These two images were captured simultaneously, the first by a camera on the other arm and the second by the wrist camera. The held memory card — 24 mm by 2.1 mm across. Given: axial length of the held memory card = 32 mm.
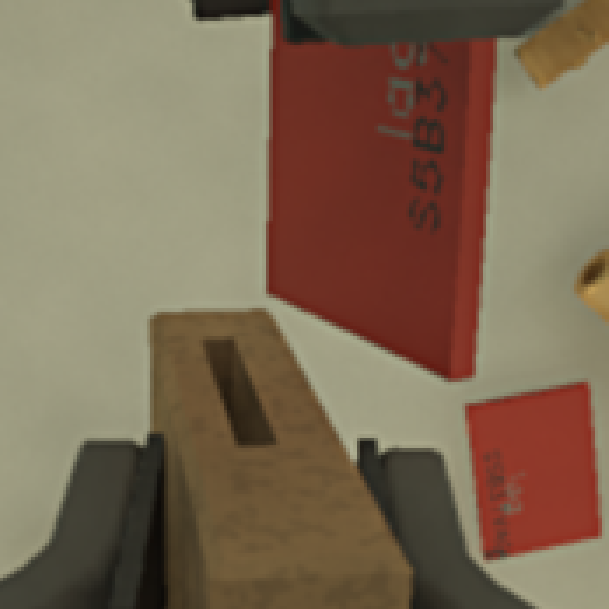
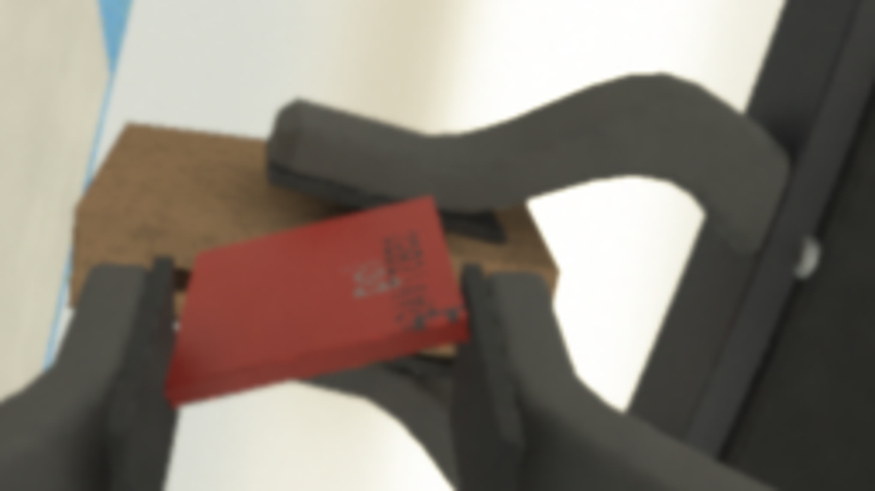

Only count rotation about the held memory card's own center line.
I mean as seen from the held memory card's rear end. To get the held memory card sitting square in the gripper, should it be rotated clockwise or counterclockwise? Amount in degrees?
Clockwise, 15.4°
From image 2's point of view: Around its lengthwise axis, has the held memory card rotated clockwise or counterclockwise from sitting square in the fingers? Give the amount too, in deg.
Counterclockwise, 15.4°
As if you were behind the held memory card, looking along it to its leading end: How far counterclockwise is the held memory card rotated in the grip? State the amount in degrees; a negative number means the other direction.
15.4
